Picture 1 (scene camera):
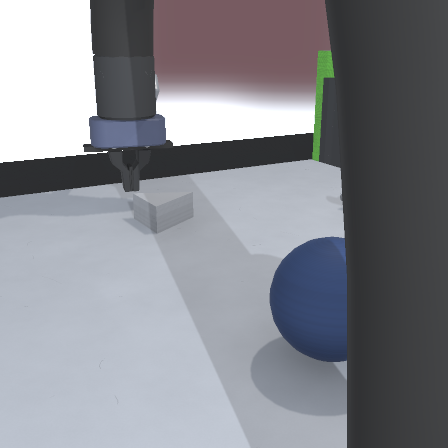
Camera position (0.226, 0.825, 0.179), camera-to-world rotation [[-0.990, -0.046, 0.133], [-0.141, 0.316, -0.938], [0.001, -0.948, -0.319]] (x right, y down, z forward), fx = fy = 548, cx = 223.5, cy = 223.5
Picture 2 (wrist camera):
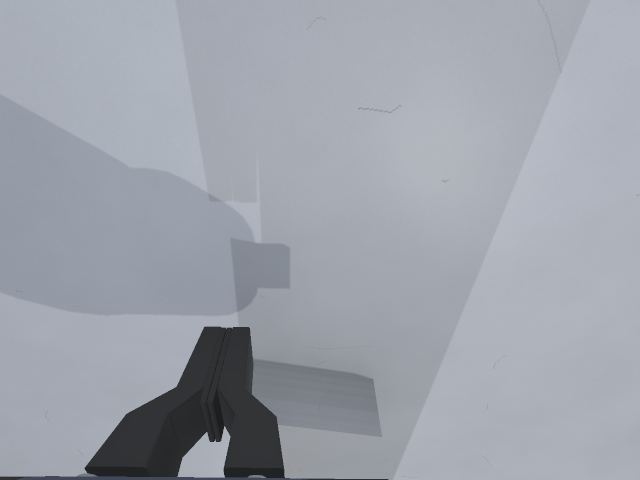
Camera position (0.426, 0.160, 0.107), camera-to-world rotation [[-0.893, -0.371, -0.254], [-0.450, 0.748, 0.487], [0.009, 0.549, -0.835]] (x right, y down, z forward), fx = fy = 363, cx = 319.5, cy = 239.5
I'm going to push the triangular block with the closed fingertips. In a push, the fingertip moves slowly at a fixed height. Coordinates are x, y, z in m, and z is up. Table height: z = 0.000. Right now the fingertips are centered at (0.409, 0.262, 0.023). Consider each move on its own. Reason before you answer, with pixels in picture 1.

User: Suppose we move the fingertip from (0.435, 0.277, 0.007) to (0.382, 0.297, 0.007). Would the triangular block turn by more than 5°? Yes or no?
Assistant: Center of mass: (161, 210)
Path: (103, 205) to (146, 212)
Looking along the push, its line passes 0.001 m left of the center of mass.
The fingertip meets that side 54° from head-on, so it slides along it, and the force ends up right of the center of mass.
That turns it counterclockwise.
Answer: Yes

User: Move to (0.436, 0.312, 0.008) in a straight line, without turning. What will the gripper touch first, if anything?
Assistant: Path of the gripper's tip: (131, 189) to (91, 214)
Height above the table: 0.023 m to 0.008 m
Nothing is in the way.
Answer: Nothing

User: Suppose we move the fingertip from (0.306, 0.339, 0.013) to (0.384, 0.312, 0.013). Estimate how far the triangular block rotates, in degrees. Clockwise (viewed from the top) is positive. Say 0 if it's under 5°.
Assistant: Center of mass: (161, 210)
Path: (211, 224) to (140, 212)
Looking along the push, its line passes 0.013 m left of the center of mass.
Pushing on the left turns it clockwise.
Answer: 52

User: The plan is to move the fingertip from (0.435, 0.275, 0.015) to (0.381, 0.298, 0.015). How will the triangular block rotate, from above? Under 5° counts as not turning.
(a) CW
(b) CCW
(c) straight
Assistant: Center of mass: (161, 210)
Path: (104, 198) to (146, 206)
The line of the push goes through the center of mass.
The fingertip meets that side 53° from head-on, so it slides along it, and the force ends up right of the center of mass.
That turns it counterclockwise.
Answer: b

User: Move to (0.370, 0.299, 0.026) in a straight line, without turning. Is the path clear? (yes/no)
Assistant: Path of the gripper's tip: (131, 189) to (156, 197)
Height above the table: 0.023 m to 0.026 m
After 0.030 m, a finger hits the triangular block at (138, 193).
Answer: no

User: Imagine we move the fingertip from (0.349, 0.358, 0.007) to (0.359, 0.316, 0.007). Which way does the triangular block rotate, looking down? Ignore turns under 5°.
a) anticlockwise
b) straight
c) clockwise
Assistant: Center of mass: (161, 210)
Path: (163, 234) to (163, 219)
Looking along the push, its line passes 0.002 m right of the center of mass.
The fingertip meets that side 53° from head-on, so it slides along it, and the force ends up left of the center of mass.
That turns it clockwise.
Answer: c
